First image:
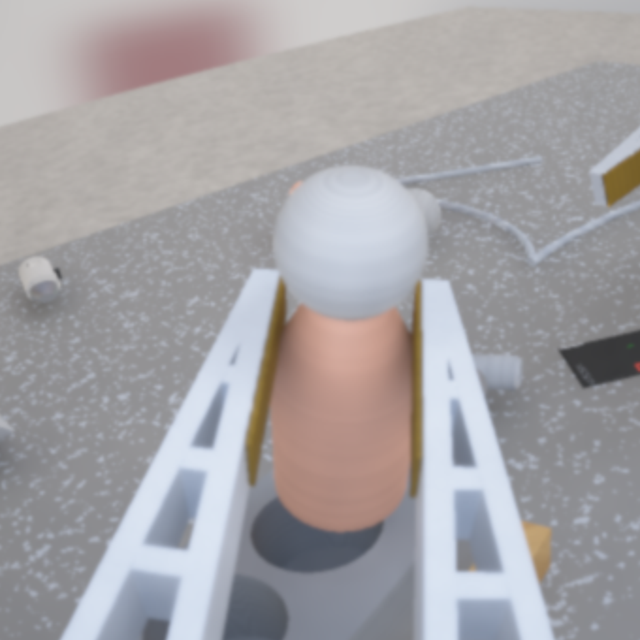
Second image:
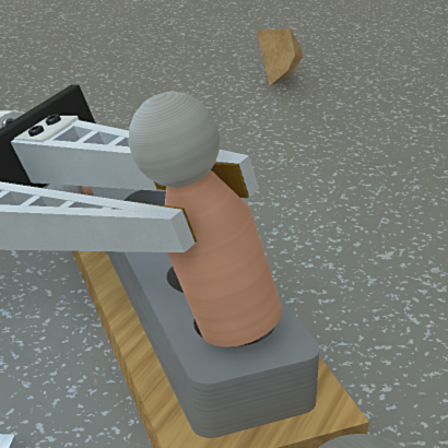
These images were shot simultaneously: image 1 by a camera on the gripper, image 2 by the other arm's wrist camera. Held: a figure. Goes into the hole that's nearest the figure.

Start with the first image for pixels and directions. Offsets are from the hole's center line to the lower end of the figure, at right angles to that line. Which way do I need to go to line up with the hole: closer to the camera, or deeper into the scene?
Closer to the camera.

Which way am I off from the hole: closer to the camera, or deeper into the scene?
Deeper into the scene.

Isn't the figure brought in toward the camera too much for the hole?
No

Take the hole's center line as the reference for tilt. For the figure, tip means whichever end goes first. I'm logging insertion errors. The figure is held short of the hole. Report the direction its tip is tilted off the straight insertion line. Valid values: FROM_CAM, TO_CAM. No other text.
FROM_CAM

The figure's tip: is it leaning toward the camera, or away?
away

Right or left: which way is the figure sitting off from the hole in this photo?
right

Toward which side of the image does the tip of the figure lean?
Left

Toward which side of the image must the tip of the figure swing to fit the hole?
Right

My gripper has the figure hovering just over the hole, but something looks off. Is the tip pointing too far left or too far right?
Too far left.
